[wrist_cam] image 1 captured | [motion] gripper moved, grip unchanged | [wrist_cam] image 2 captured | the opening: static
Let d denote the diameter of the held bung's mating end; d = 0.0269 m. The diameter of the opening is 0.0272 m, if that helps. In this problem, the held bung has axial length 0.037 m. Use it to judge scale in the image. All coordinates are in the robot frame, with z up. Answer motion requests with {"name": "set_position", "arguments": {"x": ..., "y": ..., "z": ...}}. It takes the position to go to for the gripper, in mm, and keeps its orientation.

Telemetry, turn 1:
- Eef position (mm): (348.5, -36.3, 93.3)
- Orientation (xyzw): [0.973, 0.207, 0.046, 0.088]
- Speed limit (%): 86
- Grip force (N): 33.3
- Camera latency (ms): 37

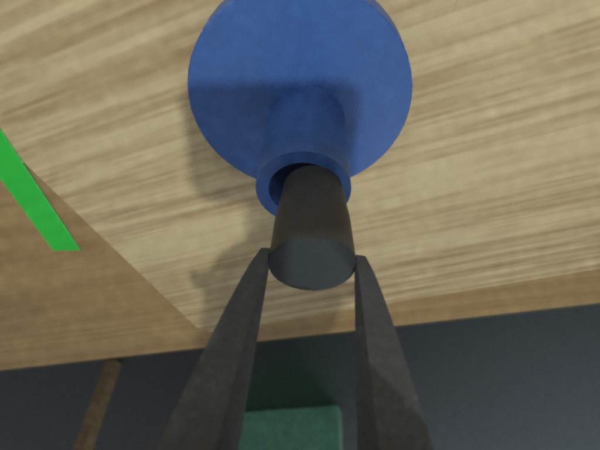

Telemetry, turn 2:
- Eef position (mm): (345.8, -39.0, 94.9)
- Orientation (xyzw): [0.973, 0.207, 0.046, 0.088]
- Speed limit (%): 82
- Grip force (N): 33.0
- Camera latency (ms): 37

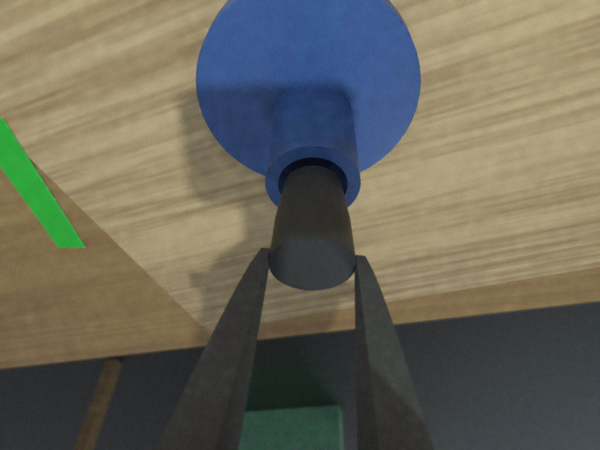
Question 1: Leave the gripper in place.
{"name": "set_position", "arguments": {"x": 345.8, "y": -39.0, "z": 94.9}}
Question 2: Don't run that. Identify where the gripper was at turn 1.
(348.5, -36.3, 93.3)
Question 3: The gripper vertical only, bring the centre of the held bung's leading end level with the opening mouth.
{"name": "set_position", "arguments": {"x": 345.8, "y": -39.0, "z": 93.2}}
